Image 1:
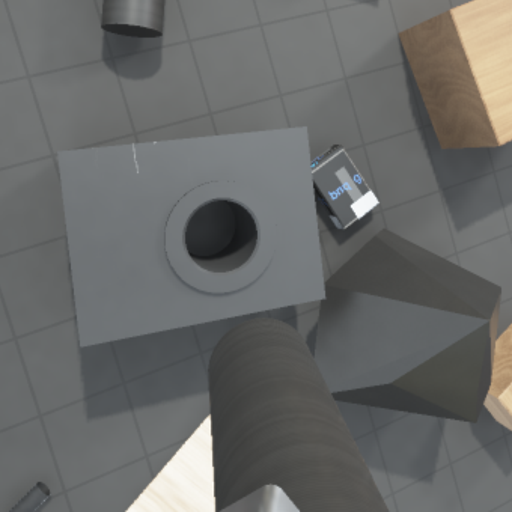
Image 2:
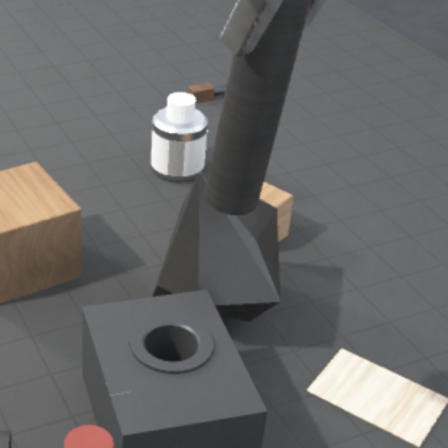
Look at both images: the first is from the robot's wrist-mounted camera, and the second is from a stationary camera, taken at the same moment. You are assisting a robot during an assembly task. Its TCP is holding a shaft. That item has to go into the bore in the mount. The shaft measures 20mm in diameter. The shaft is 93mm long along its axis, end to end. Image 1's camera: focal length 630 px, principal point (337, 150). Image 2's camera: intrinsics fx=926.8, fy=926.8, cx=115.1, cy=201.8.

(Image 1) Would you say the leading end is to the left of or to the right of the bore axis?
Left
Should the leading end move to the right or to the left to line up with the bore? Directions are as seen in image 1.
Right
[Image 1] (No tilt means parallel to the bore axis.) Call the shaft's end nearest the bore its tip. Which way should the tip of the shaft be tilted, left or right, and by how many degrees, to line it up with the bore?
Left, 7 degrees
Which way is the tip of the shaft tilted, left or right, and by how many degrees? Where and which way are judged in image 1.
Right, 7 degrees
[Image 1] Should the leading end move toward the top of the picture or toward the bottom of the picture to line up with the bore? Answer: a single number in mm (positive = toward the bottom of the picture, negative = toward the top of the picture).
-17.6
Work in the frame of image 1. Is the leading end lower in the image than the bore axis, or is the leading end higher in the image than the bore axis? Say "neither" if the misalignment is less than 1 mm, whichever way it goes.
Lower
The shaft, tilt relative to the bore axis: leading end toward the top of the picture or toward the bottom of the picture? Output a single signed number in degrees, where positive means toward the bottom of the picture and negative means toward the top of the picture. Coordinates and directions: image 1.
-4
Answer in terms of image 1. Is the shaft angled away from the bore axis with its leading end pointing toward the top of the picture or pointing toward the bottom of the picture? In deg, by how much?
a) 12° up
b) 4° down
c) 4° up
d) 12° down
c
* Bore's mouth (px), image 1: (222, 236)
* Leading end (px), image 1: (260, 368)
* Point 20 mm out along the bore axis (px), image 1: (234, 244)
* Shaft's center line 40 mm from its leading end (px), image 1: (290, 485)
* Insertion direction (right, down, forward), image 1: [-0.34, 0.02, 0.94]
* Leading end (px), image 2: (231, 197)
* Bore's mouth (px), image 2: (171, 341)
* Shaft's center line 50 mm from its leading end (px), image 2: (258, 81)
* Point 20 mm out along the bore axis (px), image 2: (174, 303)
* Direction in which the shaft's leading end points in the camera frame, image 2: [-0.10, 0.76, 0.64]
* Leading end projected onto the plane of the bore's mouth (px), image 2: (215, 346)
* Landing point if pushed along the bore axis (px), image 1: (207, 295)
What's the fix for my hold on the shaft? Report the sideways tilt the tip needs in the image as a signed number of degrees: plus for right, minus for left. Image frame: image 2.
6°
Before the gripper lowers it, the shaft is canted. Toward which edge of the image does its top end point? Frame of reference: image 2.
Right
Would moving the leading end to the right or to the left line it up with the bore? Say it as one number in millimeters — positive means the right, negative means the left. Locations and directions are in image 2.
-18.1
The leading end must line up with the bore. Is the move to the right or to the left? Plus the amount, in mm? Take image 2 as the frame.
Left, 18.1 mm
